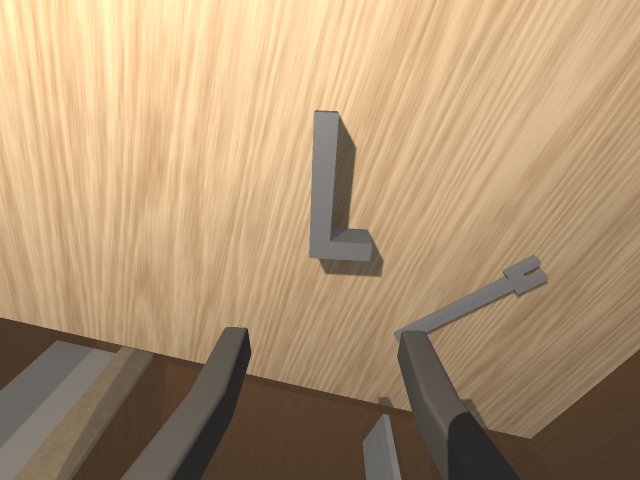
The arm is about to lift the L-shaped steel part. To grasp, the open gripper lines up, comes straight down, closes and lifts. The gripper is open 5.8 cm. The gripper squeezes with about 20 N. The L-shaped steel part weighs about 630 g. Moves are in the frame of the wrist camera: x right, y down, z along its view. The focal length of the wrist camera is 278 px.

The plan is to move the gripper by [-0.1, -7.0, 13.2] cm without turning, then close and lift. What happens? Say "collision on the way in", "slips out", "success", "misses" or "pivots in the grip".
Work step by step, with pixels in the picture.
Open fingertips: [287, 205] and [354, 206]
Their height above the table: 1.6 cm
Way in: clear.
The fingers overlap it by 1.4 cm from their tips.
Width at the pads: 1.7 cm
Once gripped, the pads press on it head-on.
Weight: about 630 g
Center of mass: [329, 202], 0.7 cm horizontally from the middle of where it's gripped
The pads can hold that.
Answer: success
